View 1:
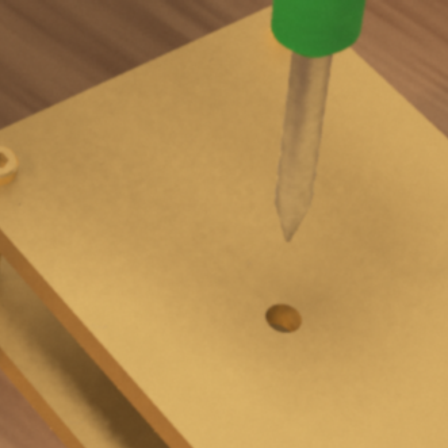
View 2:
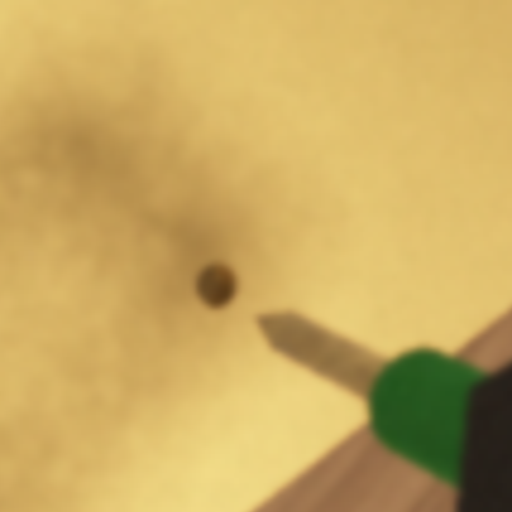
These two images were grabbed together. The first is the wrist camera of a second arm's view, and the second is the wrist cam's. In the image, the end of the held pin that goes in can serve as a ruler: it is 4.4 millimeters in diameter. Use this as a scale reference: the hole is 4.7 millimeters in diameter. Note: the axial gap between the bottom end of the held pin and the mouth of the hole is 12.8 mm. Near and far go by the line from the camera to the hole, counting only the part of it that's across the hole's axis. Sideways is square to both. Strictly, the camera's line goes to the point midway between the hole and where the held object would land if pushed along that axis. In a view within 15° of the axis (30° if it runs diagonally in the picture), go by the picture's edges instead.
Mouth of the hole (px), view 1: [283, 318]
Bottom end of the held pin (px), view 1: [287, 240]
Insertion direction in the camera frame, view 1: [-0.08, 0.52, 0.85]
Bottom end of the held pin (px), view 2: [258, 317]
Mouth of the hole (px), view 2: [216, 286]
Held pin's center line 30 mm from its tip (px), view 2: [404, 393]
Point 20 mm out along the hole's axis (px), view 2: [313, 297]
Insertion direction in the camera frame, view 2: [-0.66, -0.01, 0.75]
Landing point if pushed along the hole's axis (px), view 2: [199, 309]
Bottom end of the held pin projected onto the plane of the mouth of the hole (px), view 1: [263, 306]

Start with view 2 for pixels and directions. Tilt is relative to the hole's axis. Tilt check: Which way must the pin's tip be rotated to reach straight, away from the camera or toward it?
The tip must be rotated 2° toward the camera.

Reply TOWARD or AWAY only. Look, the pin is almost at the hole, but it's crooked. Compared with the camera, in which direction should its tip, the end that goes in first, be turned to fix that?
TOWARD

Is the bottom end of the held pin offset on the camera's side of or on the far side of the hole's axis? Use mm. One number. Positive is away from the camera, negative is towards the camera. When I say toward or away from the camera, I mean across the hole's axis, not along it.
-1.6

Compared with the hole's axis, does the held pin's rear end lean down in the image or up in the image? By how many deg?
Down, 9°

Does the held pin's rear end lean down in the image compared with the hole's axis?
Yes

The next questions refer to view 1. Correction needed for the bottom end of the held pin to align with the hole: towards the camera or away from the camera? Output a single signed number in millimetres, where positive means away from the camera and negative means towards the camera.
-0.7

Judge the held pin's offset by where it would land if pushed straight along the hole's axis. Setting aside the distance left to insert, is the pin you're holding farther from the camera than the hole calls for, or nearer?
Farther
